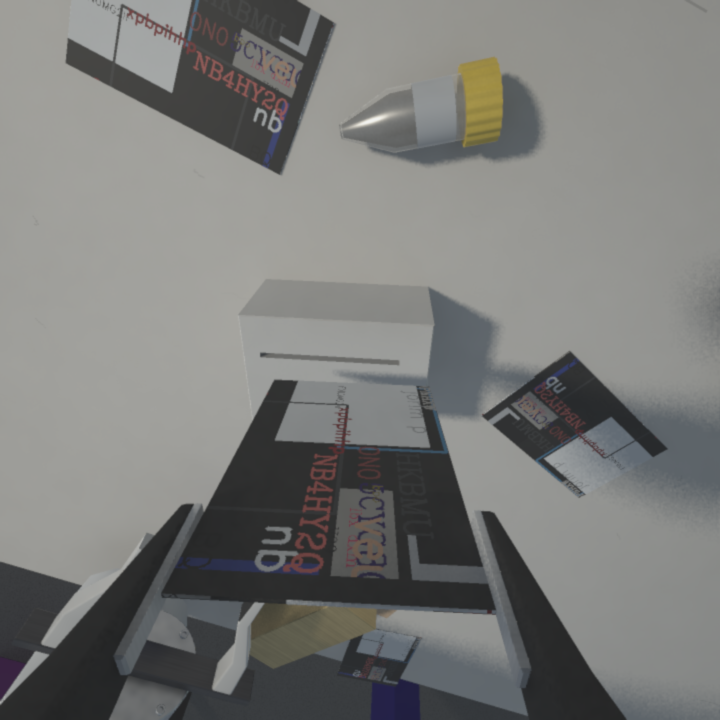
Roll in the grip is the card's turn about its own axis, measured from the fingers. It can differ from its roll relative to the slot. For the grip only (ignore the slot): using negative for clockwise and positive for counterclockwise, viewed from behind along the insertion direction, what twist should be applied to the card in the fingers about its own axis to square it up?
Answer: 2°
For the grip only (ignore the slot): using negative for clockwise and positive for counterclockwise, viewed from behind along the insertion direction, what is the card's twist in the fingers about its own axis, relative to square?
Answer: -2°
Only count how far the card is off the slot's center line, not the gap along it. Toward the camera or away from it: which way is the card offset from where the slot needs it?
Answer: Toward
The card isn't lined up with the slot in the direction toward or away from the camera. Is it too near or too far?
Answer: Too near
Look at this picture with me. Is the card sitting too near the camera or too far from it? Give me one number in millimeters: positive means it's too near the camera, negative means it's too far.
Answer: +4.5 mm
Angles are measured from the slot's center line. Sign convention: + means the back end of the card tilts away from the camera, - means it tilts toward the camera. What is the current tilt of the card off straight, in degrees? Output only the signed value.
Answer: -10
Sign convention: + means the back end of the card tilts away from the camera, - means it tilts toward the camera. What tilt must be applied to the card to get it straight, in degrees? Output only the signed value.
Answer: +10
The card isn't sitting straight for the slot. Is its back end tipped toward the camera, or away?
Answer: Toward
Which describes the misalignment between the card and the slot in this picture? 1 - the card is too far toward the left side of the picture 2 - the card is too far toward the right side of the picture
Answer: 2
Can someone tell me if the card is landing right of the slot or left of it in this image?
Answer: It's landing right of it.
